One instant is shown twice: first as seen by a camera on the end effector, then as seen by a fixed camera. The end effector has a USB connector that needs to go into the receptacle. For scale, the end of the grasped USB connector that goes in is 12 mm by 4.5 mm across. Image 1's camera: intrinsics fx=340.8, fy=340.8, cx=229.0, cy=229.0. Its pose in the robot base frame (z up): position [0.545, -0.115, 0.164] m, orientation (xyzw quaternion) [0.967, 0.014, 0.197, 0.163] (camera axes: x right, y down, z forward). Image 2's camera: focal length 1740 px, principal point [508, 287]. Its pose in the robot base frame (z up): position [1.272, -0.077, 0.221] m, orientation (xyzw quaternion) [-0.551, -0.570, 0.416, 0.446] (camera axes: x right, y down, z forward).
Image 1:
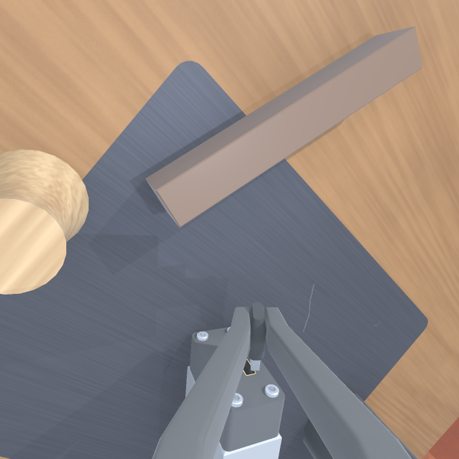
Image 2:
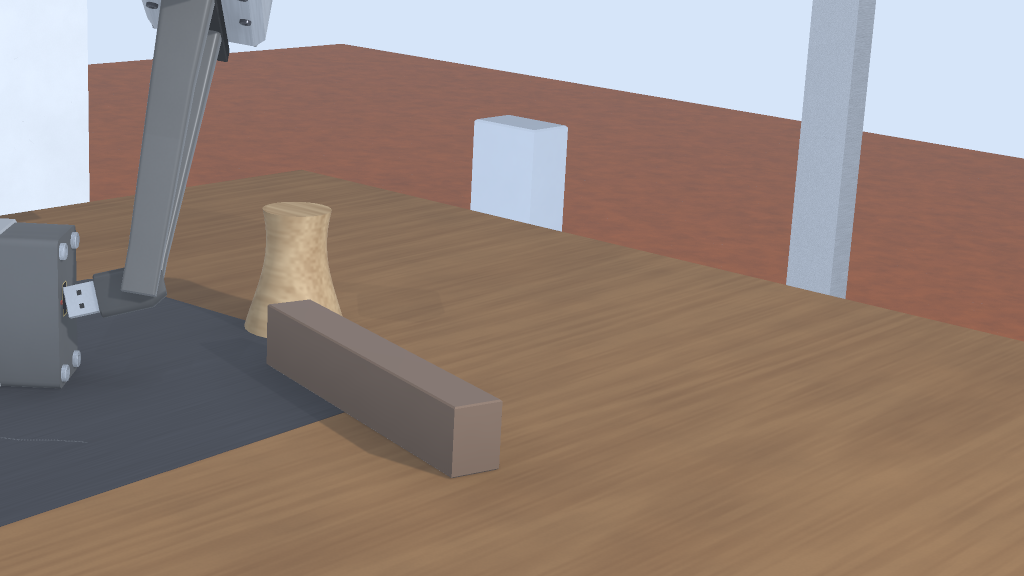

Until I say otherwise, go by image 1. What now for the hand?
Swing the USB connector's back end 2.6 degrees to the right and 16.6 degrees away from the viewer, pivoting on its leading end. Turn it 22.0 degrees anticlockwise, as seen from its back end. Shift the USB connector 4.1 mm to the left and 2.8 mm toward the viewer. Then slide it straight in.
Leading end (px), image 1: [254, 360]
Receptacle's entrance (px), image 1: [245, 365]
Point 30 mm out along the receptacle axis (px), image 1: [252, 316]
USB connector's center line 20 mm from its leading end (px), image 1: [256, 335]
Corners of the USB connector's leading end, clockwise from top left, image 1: [249, 350], [258, 350], [259, 371], [250, 370]
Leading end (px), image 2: [66, 303]
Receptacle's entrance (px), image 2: [64, 298]
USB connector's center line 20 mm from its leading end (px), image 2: [118, 291]
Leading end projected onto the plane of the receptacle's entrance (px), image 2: [61, 302]
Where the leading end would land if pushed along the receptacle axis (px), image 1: [254, 363]
